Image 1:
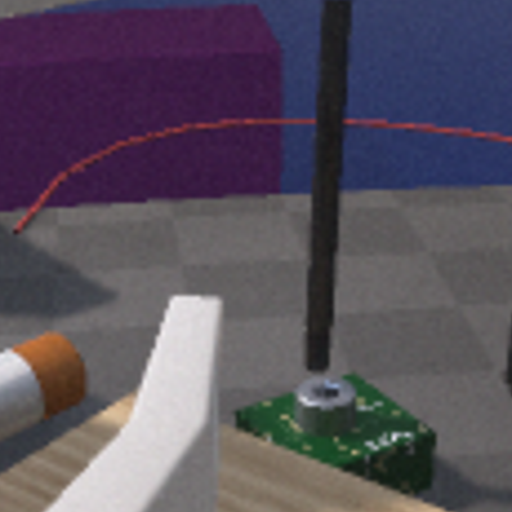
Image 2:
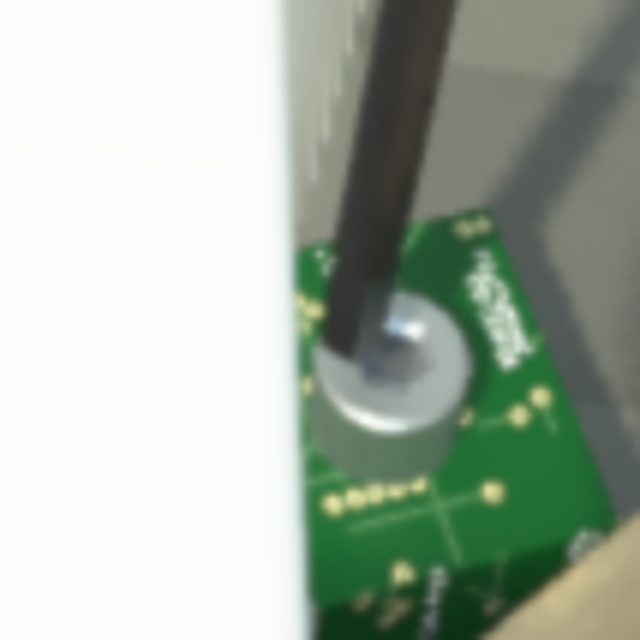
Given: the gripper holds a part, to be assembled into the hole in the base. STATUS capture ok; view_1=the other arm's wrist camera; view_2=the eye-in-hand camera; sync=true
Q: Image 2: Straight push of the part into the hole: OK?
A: Not yet. Tilt the part's upper end 2° left, pivoting on its tip. Roll it 15° counterclockwise, as seen from its upper end. Shift the part 3.6 mm right and 1.6 mm away from the camera. Then push it straight in.
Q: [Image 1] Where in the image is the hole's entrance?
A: [326, 390]
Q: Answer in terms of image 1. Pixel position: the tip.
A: [317, 367]
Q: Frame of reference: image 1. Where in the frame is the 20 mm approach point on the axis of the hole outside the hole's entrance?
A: [328, 304]
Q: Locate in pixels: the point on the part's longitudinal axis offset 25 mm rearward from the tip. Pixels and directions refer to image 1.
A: [322, 261]
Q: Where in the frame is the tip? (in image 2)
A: [349, 336]
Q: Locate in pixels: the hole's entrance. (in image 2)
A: [392, 355]
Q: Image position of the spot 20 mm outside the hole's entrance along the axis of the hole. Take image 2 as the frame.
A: [418, 186]
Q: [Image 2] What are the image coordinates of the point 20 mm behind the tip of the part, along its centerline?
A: [385, 160]
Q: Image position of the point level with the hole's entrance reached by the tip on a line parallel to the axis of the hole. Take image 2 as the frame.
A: [345, 364]
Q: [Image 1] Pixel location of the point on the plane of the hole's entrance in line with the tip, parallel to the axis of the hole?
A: [316, 382]
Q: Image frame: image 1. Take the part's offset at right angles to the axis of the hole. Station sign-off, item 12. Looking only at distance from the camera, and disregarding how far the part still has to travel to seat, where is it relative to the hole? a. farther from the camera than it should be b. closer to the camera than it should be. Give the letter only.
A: a
